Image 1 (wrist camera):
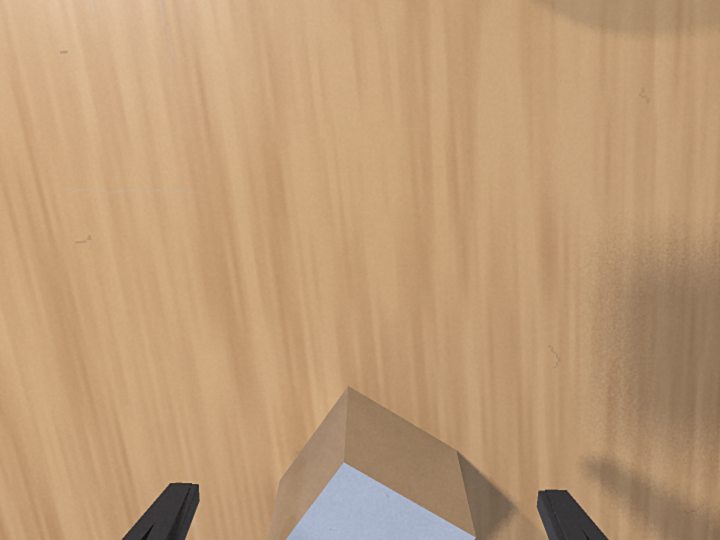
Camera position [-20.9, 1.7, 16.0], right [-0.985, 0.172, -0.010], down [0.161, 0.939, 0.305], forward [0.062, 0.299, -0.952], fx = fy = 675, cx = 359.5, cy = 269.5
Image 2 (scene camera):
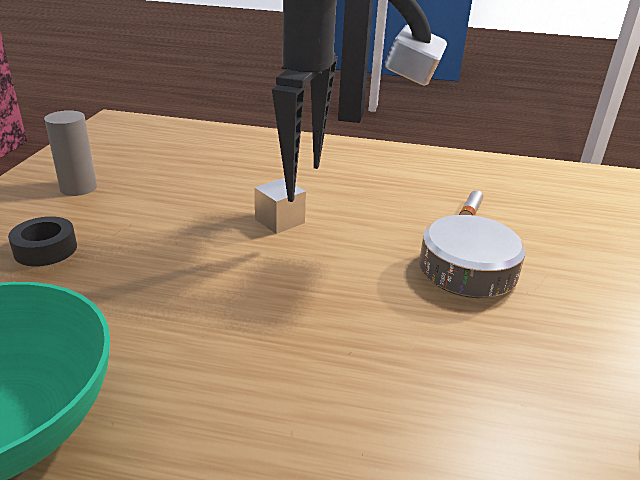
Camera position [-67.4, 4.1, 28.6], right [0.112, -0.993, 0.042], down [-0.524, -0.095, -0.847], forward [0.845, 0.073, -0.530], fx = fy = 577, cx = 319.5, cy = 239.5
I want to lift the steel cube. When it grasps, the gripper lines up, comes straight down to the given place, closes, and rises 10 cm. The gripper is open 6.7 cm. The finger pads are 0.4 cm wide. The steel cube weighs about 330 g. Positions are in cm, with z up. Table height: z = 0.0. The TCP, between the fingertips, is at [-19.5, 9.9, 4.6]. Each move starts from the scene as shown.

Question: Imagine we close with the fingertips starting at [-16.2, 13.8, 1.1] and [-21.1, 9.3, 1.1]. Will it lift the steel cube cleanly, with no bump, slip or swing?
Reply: Yes

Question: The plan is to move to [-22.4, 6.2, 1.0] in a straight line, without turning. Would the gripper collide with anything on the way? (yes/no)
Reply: no

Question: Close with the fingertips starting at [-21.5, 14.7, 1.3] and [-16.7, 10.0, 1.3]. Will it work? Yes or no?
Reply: Yes

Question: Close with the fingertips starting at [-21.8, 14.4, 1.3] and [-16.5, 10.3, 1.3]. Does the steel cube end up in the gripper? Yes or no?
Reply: Yes

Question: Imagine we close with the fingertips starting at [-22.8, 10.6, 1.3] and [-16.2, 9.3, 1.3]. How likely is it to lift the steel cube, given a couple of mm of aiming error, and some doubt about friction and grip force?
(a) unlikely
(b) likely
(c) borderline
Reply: a

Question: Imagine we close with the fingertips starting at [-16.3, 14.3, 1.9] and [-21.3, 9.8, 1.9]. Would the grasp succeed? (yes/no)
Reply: yes

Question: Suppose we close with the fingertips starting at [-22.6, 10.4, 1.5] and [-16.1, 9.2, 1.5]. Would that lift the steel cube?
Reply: No.

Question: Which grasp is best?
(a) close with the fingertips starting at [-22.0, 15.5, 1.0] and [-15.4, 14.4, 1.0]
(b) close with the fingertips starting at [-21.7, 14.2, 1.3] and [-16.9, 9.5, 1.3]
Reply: (b)

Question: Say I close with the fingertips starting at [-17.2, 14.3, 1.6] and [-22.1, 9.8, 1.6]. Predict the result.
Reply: It's held firmly, and lifts cleanly.

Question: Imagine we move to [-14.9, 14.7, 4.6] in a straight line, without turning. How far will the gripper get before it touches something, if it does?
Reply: All the way

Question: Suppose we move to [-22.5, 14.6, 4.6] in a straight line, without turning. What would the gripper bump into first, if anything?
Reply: Nothing
